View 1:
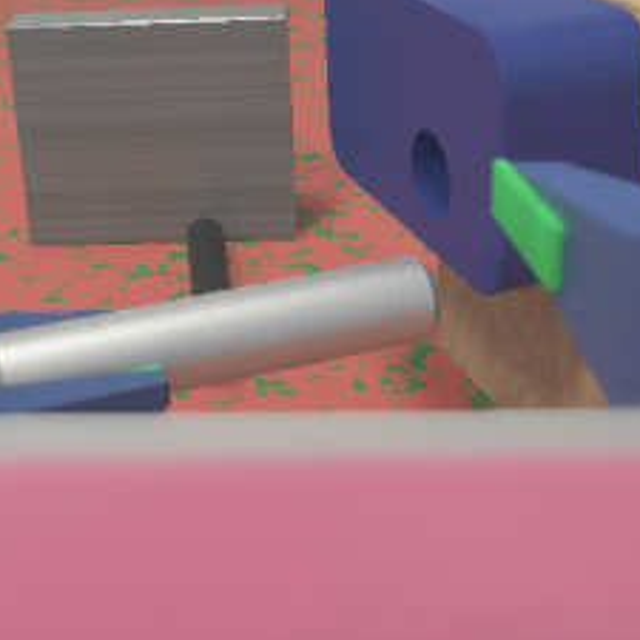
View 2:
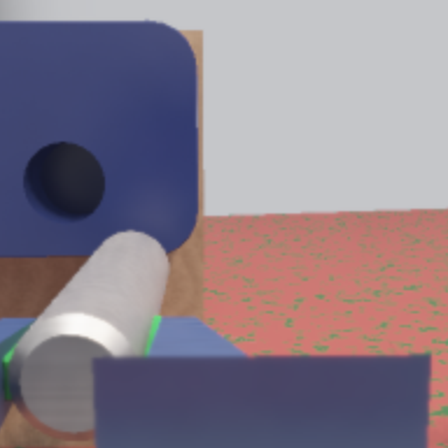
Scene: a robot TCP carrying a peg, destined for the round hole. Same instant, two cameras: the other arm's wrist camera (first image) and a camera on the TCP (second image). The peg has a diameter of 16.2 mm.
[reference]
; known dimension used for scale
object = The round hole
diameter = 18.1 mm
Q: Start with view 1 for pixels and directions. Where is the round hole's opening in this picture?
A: (430, 175)

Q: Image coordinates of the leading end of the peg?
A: (426, 295)

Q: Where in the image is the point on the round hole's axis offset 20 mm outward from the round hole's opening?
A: (335, 191)

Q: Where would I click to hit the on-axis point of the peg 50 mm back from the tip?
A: (169, 347)

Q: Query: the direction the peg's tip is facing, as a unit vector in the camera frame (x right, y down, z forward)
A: [0.95, -0.15, 0.27]

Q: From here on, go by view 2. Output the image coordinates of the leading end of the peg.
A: (132, 267)

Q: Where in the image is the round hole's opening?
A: (64, 183)

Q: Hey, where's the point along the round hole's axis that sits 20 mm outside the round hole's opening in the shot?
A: (47, 189)

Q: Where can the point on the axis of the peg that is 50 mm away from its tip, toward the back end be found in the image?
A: (104, 320)

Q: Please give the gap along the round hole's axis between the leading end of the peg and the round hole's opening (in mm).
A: 8 mm

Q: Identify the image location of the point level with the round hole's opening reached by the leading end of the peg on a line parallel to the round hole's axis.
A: (135, 261)

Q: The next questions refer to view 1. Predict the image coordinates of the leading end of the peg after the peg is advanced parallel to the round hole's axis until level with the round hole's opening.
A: (465, 288)

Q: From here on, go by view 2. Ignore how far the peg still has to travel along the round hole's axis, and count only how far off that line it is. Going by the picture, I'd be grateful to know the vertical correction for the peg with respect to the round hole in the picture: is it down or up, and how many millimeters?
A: Up, 18 mm

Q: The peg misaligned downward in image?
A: Yes
